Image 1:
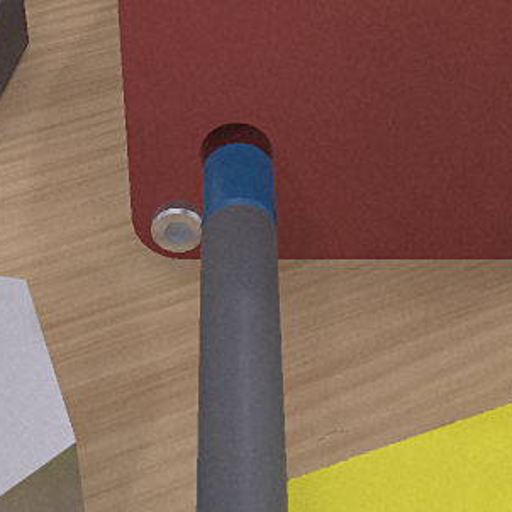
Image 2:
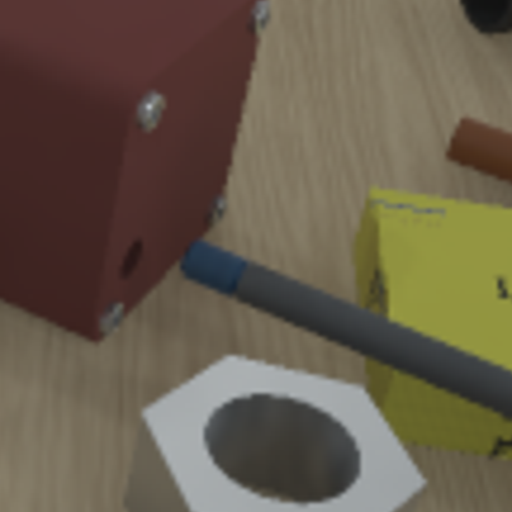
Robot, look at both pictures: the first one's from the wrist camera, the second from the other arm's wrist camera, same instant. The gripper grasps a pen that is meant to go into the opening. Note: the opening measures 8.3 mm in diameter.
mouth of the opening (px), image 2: (132, 259)
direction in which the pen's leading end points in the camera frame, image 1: [0.00, -0.76, 0.65]
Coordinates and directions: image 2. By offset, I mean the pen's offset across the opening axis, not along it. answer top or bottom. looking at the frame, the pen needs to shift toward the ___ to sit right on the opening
bottom
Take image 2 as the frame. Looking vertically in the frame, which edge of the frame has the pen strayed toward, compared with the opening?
The top edge
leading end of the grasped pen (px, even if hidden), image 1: (238, 168)
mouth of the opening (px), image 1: (236, 154)
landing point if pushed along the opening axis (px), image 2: (136, 234)
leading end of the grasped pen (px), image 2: (187, 256)
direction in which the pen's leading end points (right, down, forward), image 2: [-0.86, -0.39, 0.34]
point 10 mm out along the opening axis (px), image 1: (236, 208)
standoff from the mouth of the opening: 10.4 mm
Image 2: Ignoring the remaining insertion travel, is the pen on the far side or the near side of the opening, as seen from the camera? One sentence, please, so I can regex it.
It is on the near side.
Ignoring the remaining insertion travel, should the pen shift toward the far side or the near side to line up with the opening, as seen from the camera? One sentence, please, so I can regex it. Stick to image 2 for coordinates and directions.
It should shift toward the far side.
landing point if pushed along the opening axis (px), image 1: (237, 112)
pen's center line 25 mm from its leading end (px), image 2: (316, 311)
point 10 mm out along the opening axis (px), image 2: (180, 280)
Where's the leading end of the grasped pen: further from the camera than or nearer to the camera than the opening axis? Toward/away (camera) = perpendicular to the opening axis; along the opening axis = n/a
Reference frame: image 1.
nearer
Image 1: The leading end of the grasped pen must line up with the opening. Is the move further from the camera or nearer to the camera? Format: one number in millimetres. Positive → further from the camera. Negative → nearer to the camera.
5.4
